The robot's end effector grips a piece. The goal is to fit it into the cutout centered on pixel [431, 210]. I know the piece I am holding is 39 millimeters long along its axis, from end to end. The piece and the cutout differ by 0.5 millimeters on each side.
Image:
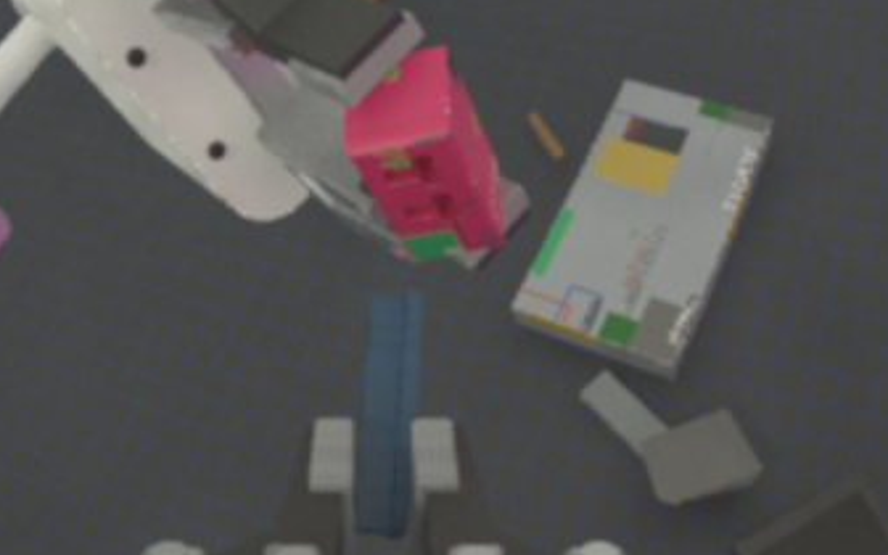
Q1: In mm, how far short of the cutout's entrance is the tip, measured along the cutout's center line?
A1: 20.1 mm

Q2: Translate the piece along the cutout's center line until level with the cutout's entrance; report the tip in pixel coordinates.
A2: [394, 194]

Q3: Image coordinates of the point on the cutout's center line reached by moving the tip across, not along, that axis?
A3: [434, 311]

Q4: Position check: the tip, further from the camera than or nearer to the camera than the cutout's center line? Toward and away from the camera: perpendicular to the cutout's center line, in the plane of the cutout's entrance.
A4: Nearer

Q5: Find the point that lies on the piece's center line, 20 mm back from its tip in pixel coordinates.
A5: [387, 413]

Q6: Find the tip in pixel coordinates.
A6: [395, 297]

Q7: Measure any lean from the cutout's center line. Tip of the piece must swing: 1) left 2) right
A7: 1

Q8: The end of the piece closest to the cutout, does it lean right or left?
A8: It leans right.

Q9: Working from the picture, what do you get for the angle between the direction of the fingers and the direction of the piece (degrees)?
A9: 40.3°

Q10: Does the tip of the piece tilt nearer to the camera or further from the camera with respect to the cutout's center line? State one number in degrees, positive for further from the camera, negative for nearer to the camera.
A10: -1.5

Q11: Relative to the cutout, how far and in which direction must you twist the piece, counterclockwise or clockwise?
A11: Twist it 25.4° counterclockwise.

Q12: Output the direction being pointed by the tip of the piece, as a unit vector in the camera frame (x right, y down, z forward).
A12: [0.07, -0.82, 0.56]
